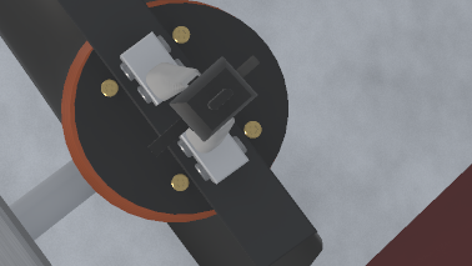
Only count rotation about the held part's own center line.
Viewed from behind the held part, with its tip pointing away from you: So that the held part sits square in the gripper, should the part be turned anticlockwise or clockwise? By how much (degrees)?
anticlockwise, 5°
